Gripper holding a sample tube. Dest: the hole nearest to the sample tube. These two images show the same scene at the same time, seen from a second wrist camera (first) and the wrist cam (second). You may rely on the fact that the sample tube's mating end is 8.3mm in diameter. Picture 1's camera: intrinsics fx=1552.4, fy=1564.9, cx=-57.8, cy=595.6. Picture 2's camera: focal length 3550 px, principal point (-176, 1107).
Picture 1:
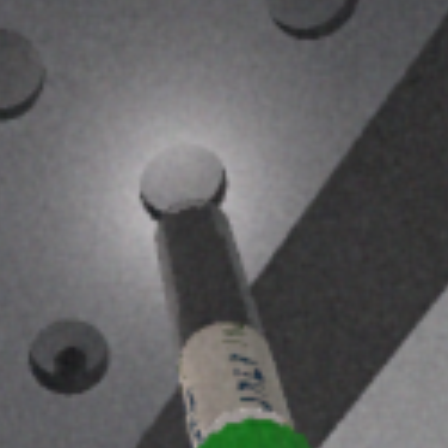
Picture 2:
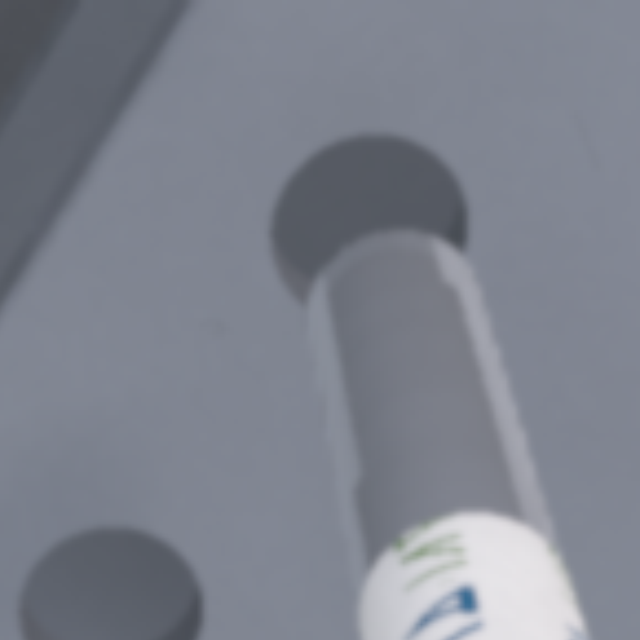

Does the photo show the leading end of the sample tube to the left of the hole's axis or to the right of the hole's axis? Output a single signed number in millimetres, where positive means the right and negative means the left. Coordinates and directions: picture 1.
0
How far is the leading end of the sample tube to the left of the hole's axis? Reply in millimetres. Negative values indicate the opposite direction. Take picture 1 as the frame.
0
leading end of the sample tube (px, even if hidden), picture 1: (192, 232)
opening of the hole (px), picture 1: (183, 187)
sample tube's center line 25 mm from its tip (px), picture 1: (214, 322)
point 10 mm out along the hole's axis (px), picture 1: (190, 216)
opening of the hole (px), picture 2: (369, 231)
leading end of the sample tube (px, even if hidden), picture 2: (392, 306)
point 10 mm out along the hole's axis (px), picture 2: (385, 299)
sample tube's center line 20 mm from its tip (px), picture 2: (431, 467)
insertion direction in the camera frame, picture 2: [0.05, -0.54, 0.84]
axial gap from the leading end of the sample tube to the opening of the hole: 13 mm
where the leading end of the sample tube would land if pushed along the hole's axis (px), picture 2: (370, 216)
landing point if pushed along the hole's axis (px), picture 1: (182, 193)
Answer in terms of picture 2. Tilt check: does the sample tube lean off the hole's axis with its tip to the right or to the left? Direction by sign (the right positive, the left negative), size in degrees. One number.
0
